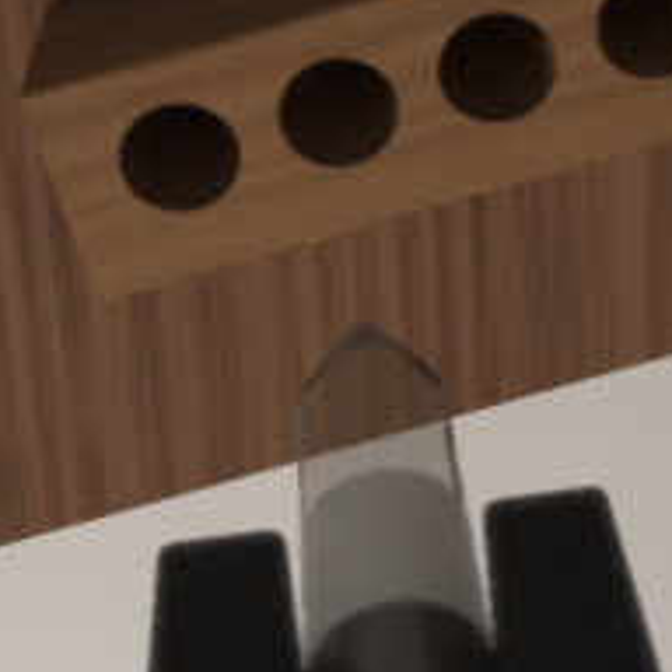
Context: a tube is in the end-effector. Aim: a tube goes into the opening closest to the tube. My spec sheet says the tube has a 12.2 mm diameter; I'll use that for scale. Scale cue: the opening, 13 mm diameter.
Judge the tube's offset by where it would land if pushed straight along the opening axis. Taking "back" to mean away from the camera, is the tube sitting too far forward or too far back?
too far back
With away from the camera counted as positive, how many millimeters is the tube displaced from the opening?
4 mm
